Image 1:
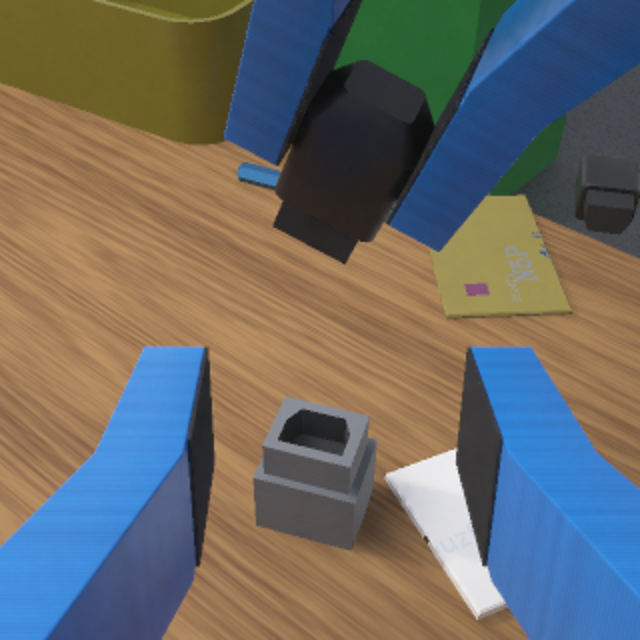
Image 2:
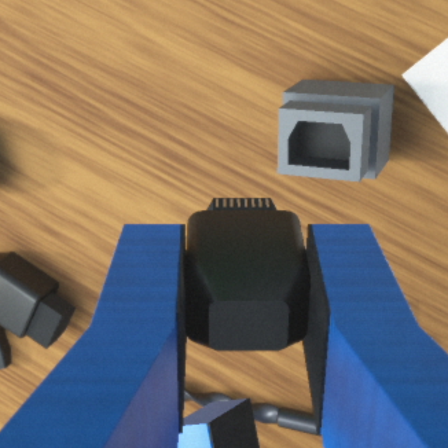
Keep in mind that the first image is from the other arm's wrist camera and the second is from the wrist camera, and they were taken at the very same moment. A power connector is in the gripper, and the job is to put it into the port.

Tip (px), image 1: [318, 227]
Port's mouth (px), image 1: [316, 430]
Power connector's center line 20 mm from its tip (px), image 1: [354, 154]
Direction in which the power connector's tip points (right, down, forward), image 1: [-0.29, 0.49, 0.82]
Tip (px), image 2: [241, 223]
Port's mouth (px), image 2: [318, 145]
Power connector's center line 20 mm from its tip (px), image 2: [245, 278]
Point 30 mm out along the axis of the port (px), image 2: [284, 178]
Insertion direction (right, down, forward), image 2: [0.36, -0.35, 0.87]
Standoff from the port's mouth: 58.4 mm
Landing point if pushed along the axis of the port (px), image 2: [318, 148]
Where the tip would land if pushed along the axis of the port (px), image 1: [315, 433]
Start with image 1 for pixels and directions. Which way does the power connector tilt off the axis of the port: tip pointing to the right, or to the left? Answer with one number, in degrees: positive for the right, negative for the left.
-18
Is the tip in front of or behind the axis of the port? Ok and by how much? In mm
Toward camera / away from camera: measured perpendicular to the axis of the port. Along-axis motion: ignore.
In front, 0.9 mm
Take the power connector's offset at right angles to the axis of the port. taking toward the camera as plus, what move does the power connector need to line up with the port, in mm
-0.9 mm
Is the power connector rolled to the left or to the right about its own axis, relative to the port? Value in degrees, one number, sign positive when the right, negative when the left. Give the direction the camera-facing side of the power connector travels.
-2
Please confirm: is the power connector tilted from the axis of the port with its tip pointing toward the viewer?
No
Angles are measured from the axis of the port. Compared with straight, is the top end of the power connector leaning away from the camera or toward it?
Toward
